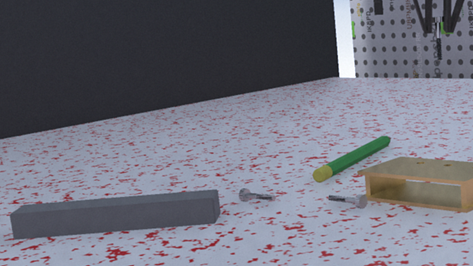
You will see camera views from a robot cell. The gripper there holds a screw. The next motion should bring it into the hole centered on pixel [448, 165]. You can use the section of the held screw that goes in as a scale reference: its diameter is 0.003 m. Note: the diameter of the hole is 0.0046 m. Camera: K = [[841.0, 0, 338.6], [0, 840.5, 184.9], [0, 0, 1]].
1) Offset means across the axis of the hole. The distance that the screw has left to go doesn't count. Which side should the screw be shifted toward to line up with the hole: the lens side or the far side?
the lens side
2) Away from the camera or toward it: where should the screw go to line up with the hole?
Toward it
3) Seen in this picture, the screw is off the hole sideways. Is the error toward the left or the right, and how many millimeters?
Toward the left, 1.4 mm
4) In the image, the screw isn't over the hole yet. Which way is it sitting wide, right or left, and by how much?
Left, 1.4 mm
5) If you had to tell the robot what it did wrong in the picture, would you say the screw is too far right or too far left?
I'd say it's too far left.
